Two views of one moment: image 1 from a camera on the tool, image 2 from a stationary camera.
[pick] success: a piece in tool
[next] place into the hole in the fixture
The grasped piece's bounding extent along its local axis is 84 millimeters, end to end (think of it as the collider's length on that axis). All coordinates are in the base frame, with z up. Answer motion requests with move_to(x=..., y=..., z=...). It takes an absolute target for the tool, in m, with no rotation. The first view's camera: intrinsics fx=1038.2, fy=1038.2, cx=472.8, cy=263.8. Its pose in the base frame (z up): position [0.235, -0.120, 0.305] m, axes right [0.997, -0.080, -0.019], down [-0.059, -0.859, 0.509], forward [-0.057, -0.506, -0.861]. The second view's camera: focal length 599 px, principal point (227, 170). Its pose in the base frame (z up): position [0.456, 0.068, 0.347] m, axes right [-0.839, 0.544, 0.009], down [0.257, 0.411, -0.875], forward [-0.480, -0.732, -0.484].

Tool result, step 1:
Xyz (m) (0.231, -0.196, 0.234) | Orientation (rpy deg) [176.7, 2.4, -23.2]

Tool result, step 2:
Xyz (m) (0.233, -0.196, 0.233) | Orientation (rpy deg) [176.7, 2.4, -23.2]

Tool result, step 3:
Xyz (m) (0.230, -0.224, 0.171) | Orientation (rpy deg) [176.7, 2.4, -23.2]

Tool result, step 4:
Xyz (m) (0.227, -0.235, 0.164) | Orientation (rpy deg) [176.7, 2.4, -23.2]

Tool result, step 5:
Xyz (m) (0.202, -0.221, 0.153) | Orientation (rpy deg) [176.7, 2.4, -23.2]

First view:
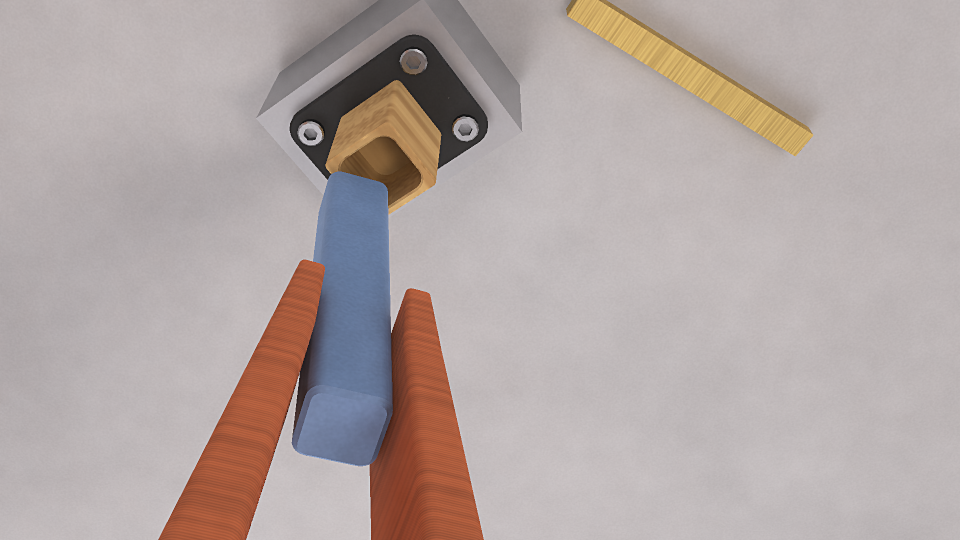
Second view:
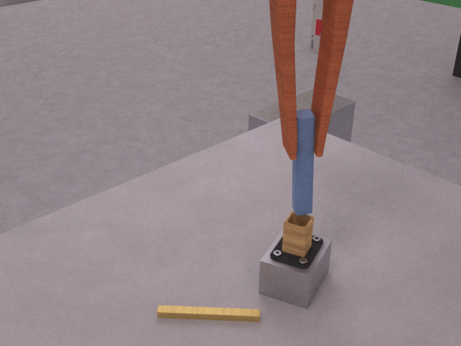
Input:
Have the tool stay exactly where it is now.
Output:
move_to(x=0.202, y=-0.221, z=0.153)
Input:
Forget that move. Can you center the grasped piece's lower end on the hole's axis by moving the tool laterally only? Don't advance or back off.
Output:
move_to(x=0.208, y=-0.216, z=0.153)
